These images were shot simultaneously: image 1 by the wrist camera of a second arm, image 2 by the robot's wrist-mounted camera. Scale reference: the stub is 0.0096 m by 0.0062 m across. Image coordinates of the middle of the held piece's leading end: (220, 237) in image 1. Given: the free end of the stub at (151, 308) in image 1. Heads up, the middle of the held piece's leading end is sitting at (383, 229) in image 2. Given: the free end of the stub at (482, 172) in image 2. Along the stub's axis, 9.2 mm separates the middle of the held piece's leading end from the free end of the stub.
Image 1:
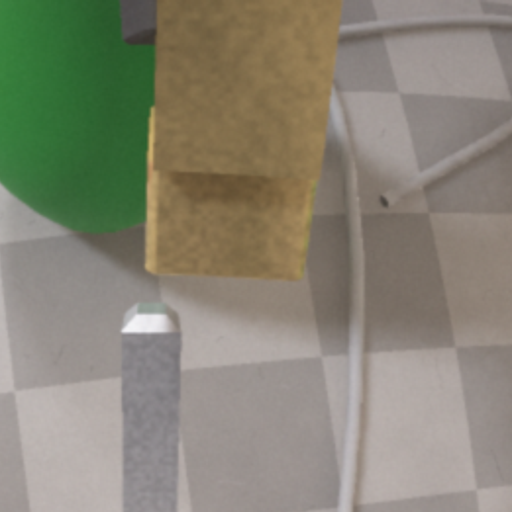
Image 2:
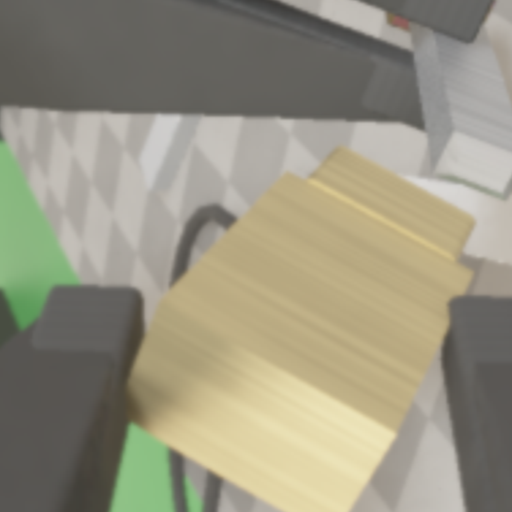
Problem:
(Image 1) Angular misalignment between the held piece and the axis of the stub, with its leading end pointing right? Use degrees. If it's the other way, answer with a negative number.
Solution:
-2

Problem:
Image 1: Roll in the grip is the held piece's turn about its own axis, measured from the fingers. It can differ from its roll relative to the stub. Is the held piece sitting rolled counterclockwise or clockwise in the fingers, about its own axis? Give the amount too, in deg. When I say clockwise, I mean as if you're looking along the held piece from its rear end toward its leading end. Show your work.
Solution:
Across its leading end, its midline runs from (147, 234) to (291, 241)
Square in the fingers, that would run from (151, 245) to (284, 231)
So it's rolled about 21° clockwise
=> 21° clockwise

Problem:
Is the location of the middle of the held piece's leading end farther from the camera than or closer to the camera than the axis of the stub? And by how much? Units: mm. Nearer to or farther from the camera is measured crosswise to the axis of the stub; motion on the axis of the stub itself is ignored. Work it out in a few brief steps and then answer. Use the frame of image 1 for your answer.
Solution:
Image 1: leading end at (220, 237), stub at (151, 308)
Image 2: leading end at (383, 229), stub at (482, 172)
Let g be the gap along the axis, d the offset away from image 1's camera, and s the offset to the right in image 1
s ≈ 6.7 mm
In image 1 it looks 7.0 mm out along the axis: 0.98 g + 0.2 d - 0.01 s = 7.0
In image 2 it looks -11.8 mm across the axis (right is positive): 0.77 d - 0.63 s = -11.8
Solving: g = 9.2 mm, d = -9.8 mm
=> 9.8 mm closer

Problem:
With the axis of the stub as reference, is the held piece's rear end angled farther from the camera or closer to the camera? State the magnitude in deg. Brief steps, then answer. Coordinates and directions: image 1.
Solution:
If it were straight, the held piece would be seen about 84° from end-on
It's seen about 65° from end-on
Its rear end leans 84 - 65 = 19° closer to the camera, so its leading end points farther from the camera
=> 19° closer
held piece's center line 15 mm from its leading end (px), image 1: (231, 85)
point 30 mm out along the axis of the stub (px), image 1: (152, 34)
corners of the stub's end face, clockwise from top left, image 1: (137, 303), (165, 303), (166, 315), (136, 314)
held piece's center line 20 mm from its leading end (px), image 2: (324, 314)
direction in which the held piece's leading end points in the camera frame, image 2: [0.36, -0.43, 0.83]
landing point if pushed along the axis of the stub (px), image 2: (380, 188)
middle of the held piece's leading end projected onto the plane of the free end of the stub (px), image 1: (217, 330)

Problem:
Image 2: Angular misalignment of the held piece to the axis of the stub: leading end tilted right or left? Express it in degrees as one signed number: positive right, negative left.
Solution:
17

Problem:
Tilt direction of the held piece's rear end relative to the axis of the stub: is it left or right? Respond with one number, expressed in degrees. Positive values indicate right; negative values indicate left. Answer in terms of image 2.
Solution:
-17
